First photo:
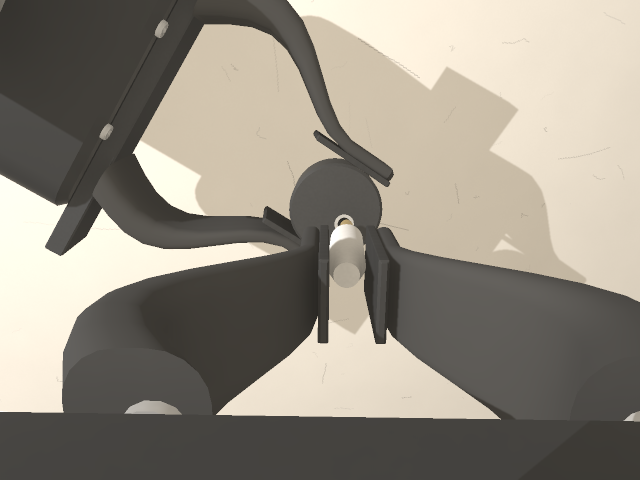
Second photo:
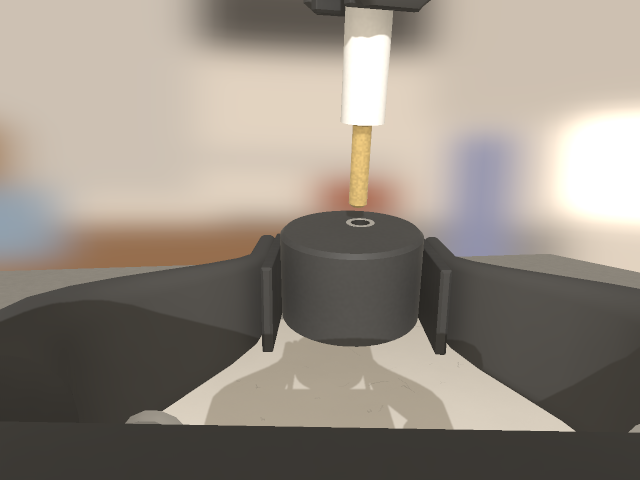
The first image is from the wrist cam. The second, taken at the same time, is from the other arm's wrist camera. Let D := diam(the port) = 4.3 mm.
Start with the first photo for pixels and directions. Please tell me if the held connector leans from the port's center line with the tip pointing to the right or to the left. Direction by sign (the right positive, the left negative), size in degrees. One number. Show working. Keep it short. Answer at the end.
Tip at [346, 225]
30 mm back along its center line: [346, 251]
If it were straight, that would be at [351, 251]
The difference has a component of 4.9 px to the left
At about 3.87 px/mm, that's 4.9 / 3.87 = 1.3 mm
Its back end leans asin(1.3 / 30) = 2° that way, so its tip points to the right
So: 2
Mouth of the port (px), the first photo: [344, 223]
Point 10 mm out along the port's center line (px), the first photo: [345, 231]
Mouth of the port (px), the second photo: [360, 222]
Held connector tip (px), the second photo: [357, 205]
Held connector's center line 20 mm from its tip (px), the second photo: [363, 112]
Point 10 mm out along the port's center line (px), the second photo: [361, 178]
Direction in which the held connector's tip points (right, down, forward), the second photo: [-0.03, 0.93, 0.37]
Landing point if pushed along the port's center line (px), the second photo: [357, 222]
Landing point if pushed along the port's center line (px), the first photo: [346, 222]
